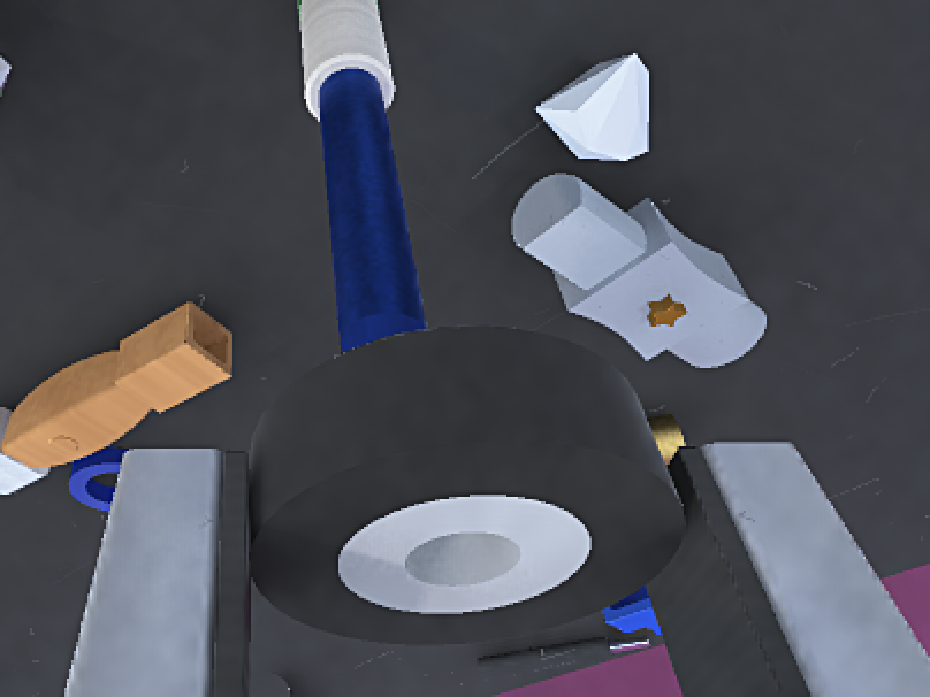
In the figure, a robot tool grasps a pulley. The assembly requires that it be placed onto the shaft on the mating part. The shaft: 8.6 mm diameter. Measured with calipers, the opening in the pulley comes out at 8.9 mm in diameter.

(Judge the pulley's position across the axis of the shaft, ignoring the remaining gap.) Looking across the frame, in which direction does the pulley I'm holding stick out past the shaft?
To the right.
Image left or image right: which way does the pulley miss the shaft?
Image right
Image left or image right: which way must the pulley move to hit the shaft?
Image left
